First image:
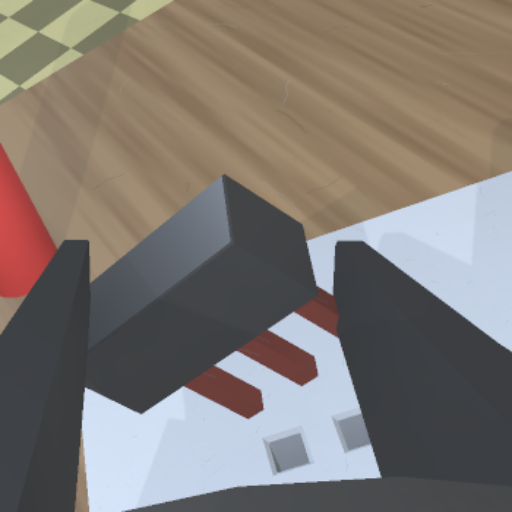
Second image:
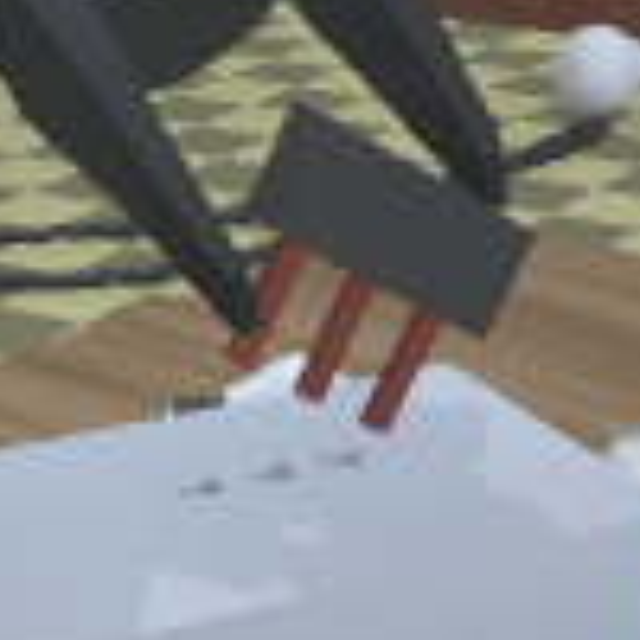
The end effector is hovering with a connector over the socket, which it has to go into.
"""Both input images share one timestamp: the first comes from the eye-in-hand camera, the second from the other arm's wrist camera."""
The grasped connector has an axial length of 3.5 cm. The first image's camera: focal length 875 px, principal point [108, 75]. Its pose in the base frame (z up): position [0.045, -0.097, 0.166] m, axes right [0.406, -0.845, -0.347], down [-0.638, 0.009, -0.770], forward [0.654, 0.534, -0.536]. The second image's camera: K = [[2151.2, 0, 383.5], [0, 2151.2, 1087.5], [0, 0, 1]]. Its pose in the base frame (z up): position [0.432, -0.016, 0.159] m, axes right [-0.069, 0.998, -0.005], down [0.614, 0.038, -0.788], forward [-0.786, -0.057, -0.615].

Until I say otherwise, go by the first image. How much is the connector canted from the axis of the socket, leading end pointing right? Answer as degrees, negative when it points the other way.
+30
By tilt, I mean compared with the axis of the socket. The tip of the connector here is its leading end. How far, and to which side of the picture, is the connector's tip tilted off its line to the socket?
30° to the right
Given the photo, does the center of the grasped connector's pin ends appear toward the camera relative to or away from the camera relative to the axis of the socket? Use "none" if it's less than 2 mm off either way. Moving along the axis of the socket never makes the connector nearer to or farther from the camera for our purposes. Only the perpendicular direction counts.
away
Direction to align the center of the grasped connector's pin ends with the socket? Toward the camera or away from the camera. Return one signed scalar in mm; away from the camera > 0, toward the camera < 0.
-4.1
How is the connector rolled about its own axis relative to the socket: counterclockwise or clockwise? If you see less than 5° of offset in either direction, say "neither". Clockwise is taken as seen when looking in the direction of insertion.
clockwise
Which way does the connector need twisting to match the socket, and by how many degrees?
Counterclockwise, 8°
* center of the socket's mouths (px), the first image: [358, 427]
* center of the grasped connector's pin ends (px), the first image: [308, 371]
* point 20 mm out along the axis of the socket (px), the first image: [332, 354]
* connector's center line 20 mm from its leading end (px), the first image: [216, 320]
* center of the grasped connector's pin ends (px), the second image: [306, 396]
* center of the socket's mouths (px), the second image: [269, 471]
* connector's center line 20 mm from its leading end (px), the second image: [368, 269]
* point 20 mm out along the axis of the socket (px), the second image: [264, 339]
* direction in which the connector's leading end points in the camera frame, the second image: [-0.46, 0.80, 0.37]
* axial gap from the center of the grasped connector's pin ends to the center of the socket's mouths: 12.1 mm
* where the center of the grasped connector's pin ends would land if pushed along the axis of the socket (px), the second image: [308, 475]
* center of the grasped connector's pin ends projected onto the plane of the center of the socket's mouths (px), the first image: [324, 414]
